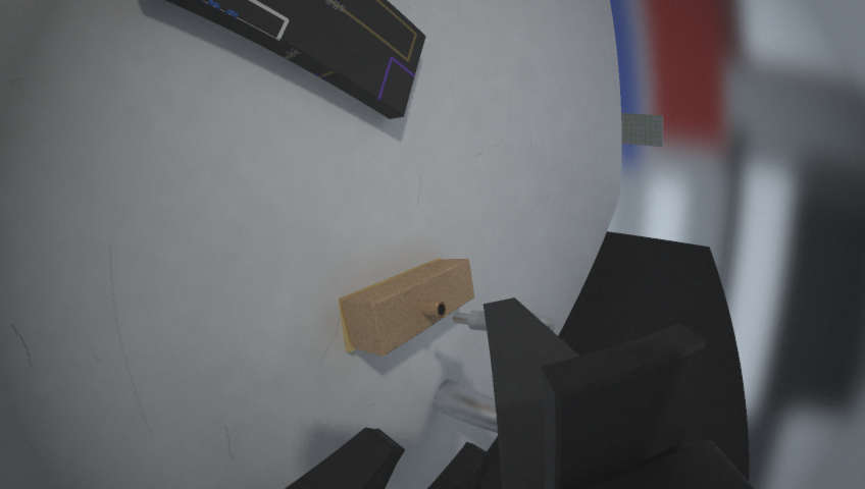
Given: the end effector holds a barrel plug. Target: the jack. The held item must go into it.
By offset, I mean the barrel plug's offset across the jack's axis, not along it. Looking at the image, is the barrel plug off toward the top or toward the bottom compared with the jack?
It's off toward the bottom of the image.

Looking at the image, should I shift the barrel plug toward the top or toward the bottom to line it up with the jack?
Shift it toward the top of the image.

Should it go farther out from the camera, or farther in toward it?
Farther in toward the camera, 6 mm.
